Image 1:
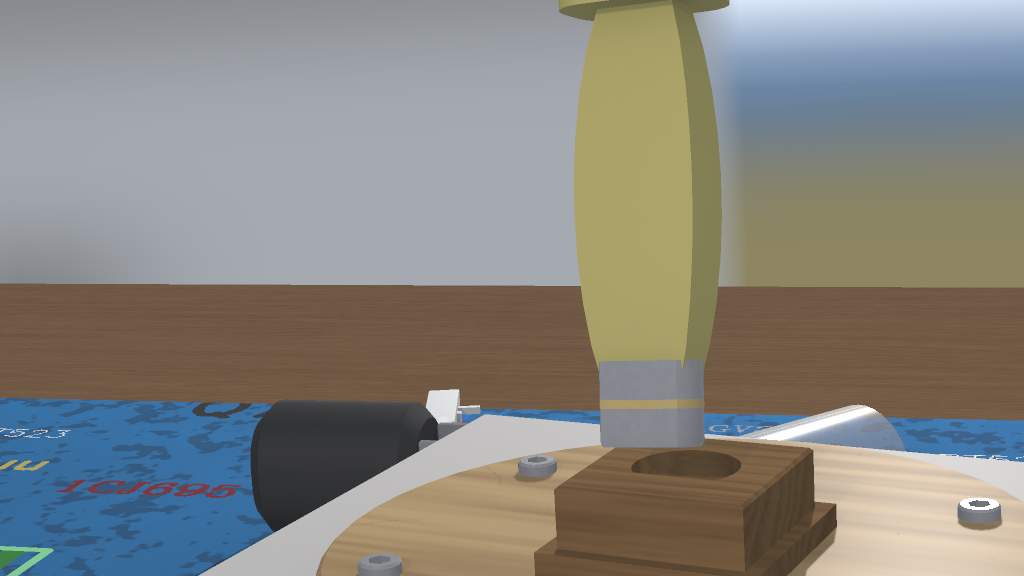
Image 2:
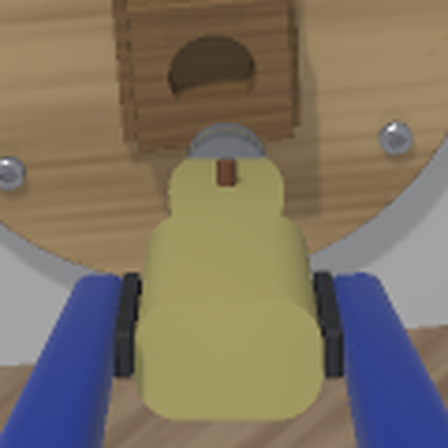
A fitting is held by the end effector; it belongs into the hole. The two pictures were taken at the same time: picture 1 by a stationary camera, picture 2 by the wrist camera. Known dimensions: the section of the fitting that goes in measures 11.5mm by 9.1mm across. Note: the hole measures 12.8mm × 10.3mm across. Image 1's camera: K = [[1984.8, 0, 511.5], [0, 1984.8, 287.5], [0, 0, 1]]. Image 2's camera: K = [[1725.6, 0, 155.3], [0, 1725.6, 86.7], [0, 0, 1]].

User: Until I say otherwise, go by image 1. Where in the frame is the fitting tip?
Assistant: (652, 446)
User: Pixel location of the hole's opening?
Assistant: (686, 466)
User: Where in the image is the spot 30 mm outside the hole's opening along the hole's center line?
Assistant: (675, 212)
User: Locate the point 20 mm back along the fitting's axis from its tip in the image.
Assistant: (649, 265)
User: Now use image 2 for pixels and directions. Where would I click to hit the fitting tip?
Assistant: (226, 160)
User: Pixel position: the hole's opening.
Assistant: (212, 75)
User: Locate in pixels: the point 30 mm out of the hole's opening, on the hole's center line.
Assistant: (234, 174)
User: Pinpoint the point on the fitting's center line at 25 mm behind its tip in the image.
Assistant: (226, 208)
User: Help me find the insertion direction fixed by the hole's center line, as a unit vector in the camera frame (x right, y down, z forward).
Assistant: [-0.06, -0.43, 0.90]
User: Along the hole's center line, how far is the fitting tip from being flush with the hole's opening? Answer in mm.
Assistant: 5.7 mm
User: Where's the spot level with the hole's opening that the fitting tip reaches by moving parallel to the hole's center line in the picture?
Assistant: (222, 142)
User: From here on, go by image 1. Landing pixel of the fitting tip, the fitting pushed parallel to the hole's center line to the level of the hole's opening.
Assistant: (654, 495)
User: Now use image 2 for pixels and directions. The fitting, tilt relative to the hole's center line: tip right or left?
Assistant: Right
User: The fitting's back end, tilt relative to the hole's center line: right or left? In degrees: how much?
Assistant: Left, 3 degrees
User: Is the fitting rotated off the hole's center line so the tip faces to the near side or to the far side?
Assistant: Far side
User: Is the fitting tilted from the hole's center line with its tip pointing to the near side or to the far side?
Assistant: Far side
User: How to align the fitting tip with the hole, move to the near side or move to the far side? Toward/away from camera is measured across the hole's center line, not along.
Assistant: Near side
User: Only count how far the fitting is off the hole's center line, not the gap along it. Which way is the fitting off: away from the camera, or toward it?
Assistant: away
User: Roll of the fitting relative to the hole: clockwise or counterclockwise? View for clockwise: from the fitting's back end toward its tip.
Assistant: Clockwise
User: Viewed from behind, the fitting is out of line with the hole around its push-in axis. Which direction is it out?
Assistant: Clockwise
